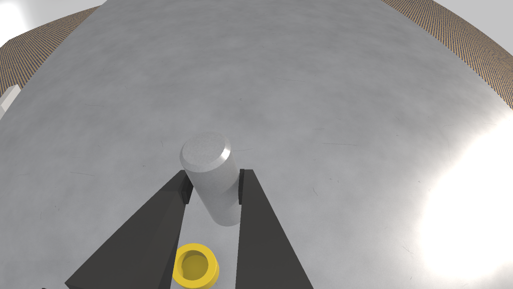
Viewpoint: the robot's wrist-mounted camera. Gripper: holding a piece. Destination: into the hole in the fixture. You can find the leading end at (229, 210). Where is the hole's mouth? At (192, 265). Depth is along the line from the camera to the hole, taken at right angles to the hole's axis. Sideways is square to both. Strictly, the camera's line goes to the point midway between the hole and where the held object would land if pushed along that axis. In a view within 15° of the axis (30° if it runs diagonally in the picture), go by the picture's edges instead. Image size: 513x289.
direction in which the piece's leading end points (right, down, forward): [0.11, 0.66, 0.74]
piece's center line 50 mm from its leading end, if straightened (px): (219, 155)
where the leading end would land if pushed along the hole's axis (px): (235, 239)

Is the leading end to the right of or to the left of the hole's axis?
right

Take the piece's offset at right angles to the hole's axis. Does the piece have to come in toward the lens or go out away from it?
in
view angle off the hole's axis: 21°
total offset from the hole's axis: 37 mm
